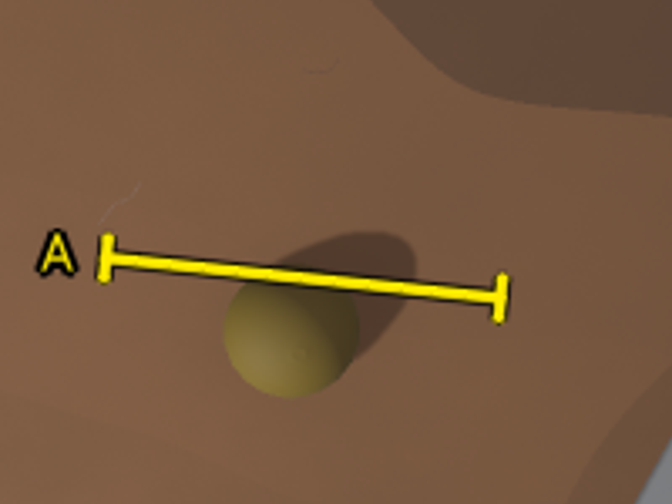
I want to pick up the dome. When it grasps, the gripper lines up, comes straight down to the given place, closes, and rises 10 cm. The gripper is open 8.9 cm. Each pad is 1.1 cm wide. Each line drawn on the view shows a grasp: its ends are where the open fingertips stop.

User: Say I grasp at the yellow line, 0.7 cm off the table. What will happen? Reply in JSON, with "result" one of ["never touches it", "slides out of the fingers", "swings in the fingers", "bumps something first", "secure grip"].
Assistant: {"result": "slides out of the fingers"}
